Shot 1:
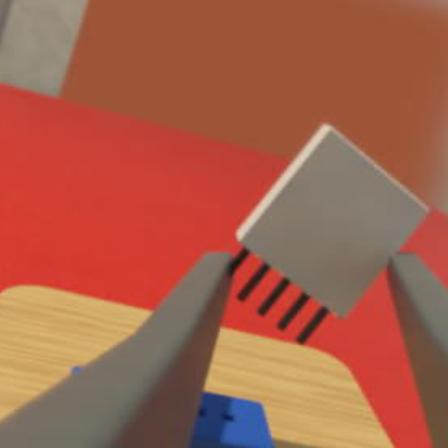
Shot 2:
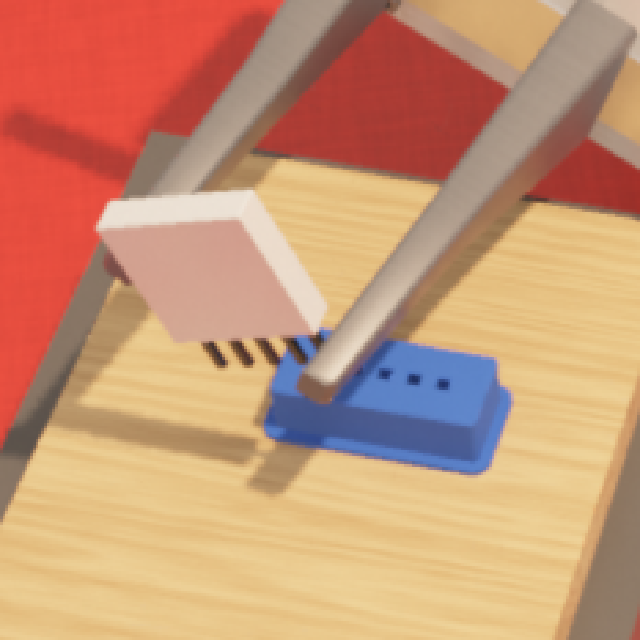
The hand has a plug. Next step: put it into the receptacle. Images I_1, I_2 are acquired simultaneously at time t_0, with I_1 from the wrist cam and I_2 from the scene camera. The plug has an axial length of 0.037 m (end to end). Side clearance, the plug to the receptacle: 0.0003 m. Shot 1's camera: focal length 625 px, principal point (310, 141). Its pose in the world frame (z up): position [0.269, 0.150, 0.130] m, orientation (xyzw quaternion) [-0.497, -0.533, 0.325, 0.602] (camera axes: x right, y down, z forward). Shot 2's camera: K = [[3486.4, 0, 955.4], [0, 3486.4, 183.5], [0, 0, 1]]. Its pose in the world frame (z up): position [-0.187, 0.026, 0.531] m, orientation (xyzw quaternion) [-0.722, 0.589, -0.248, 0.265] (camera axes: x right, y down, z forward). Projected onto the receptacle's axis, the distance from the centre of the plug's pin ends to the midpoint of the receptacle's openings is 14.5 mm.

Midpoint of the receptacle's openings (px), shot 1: (172, 405)
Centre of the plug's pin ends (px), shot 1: (259, 314)
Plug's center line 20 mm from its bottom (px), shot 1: (323, 234)
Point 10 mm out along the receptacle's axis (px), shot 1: (190, 352)
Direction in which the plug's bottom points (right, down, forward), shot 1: [-0.63, 0.78, -0.03]
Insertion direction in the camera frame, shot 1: [-0.32, 0.95, 0.06]
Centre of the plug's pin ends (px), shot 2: (276, 363)
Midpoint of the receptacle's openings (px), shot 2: (384, 373)
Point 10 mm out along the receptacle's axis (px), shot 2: (379, 334)
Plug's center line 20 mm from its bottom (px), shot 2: (221, 280)
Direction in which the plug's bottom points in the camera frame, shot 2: [0.31, 0.69, 0.66]
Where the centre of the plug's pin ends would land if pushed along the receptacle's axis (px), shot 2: (285, 418)
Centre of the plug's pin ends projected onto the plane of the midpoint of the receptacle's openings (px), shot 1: (236, 382)
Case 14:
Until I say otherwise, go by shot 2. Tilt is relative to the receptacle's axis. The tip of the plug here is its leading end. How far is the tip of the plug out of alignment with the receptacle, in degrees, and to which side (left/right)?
19.3 degrees, right
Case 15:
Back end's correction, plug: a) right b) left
a
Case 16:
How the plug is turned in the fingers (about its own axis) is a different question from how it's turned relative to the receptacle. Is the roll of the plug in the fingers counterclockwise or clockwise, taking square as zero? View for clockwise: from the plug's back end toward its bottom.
Counterclockwise
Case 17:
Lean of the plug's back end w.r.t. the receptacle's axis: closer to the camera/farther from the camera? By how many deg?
8.6 degrees farther
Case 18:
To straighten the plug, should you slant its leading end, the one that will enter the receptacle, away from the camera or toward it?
away
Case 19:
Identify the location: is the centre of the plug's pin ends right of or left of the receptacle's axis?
Left
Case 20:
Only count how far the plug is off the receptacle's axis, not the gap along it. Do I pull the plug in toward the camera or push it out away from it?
Push it out away from the camera, 6.8 mm.
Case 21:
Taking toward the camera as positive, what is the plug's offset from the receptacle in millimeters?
6.8 mm
